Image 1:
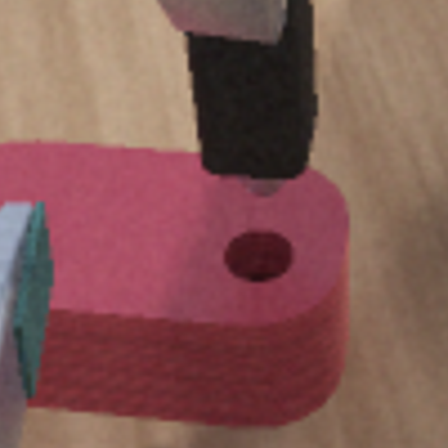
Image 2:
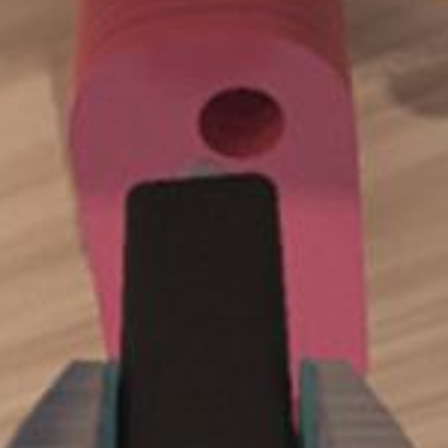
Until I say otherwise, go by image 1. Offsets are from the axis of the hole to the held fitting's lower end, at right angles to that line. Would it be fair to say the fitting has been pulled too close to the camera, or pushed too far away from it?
pushed

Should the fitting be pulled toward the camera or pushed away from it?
pulled

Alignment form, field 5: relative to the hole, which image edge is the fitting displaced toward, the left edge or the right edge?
Right edge
